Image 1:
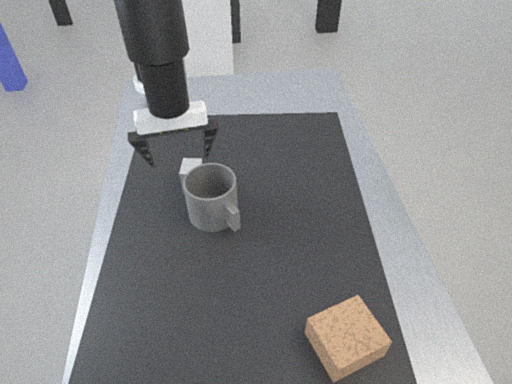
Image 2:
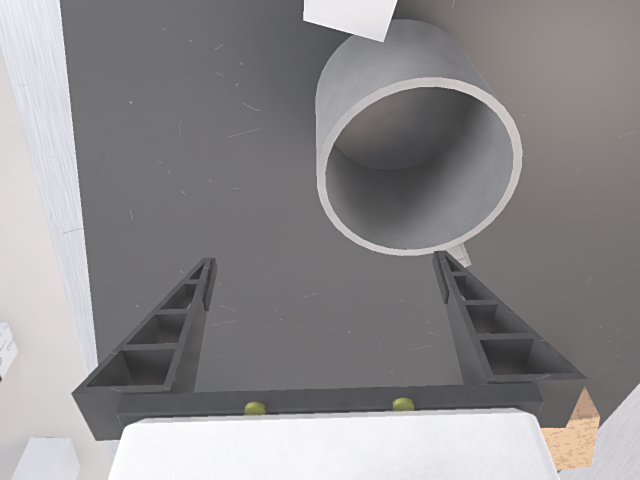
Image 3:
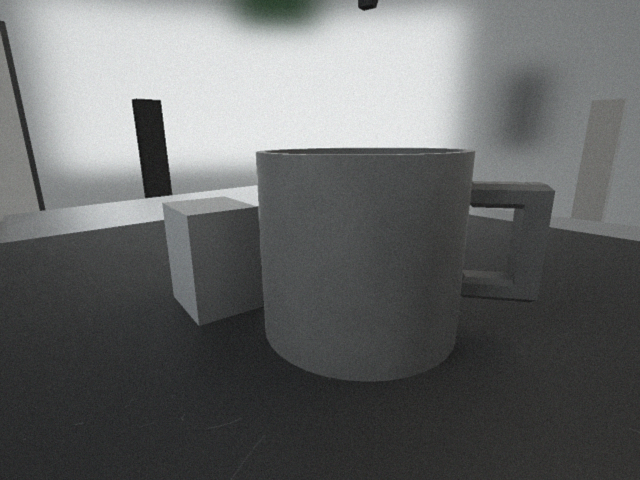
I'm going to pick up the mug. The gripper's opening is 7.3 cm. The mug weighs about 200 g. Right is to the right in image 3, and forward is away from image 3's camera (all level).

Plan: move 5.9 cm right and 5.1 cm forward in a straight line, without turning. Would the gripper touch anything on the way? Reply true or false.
false
